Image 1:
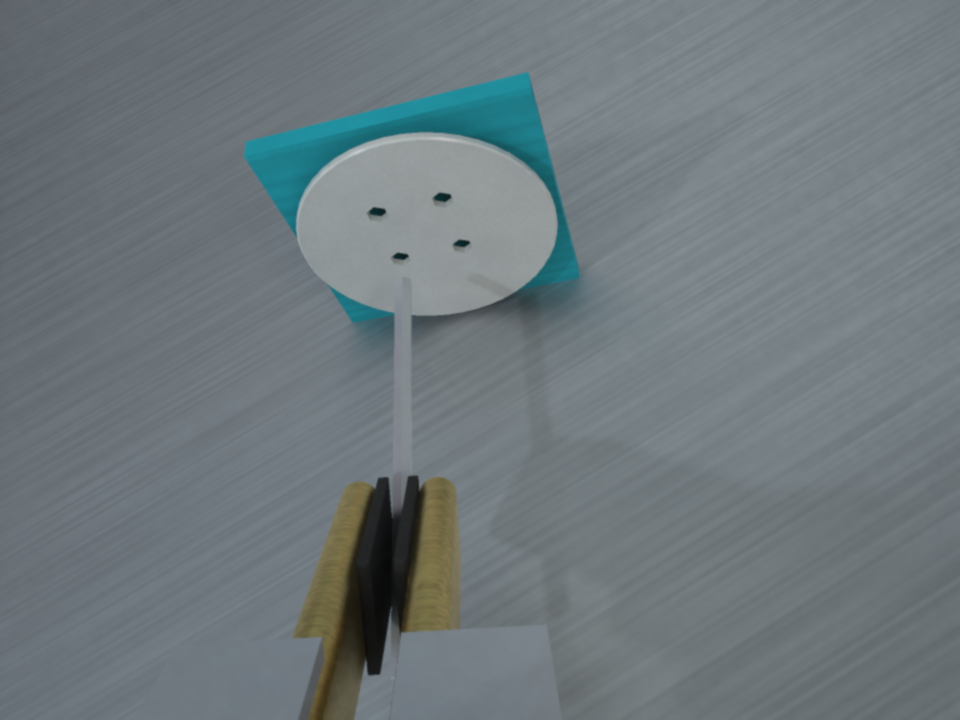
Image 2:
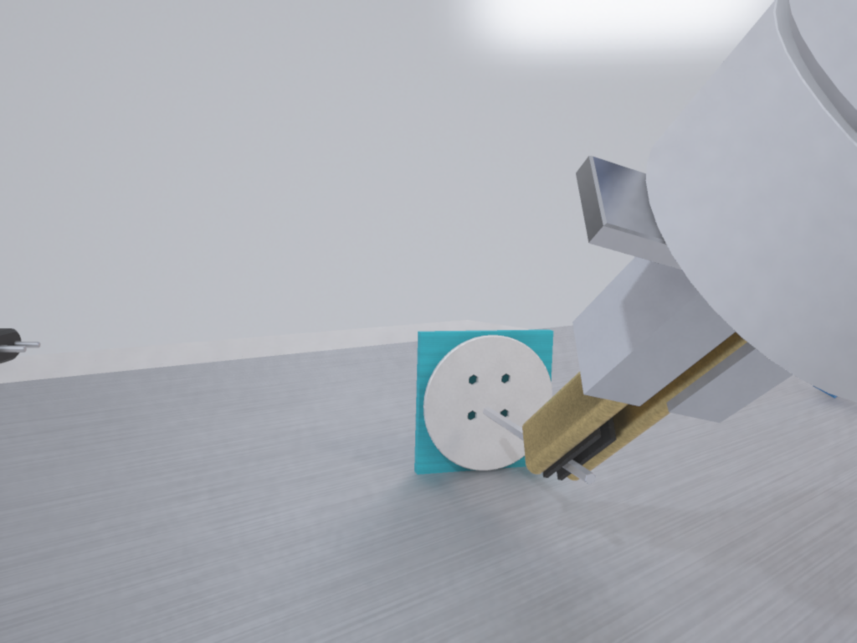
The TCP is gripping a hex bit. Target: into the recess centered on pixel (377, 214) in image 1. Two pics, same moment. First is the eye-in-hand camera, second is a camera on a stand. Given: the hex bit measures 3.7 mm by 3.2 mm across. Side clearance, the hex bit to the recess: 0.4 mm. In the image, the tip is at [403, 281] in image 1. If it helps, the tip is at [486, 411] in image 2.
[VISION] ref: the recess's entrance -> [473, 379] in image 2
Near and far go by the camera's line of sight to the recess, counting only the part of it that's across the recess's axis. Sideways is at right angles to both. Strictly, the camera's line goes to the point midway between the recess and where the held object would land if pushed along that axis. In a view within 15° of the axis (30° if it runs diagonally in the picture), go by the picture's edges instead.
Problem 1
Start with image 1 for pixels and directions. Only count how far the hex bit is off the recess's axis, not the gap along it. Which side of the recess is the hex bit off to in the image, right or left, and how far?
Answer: Right, 5.5 mm
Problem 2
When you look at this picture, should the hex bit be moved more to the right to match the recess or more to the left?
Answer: left
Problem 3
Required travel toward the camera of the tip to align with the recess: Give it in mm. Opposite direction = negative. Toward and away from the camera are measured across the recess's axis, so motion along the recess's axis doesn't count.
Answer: +8.9
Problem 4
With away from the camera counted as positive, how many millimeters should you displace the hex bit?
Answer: -8.9 mm
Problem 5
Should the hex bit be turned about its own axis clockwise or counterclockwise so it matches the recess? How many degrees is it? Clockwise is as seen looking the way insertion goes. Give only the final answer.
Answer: Counterclockwise, 13°
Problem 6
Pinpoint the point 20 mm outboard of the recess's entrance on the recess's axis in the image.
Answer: [375, 291]
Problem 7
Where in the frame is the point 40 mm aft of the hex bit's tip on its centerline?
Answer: [402, 453]
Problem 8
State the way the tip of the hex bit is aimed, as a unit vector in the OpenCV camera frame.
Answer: [-0.05, -0.83, 0.56]
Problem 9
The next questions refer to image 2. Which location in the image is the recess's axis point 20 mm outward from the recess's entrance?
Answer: [492, 390]
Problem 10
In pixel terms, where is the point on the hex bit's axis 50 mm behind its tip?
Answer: [544, 448]
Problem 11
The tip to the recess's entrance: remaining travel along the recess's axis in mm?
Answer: 10.1 mm
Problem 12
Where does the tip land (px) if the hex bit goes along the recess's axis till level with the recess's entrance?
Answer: [477, 405]
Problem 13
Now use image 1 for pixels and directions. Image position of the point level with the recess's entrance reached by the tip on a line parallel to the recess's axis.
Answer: [403, 244]
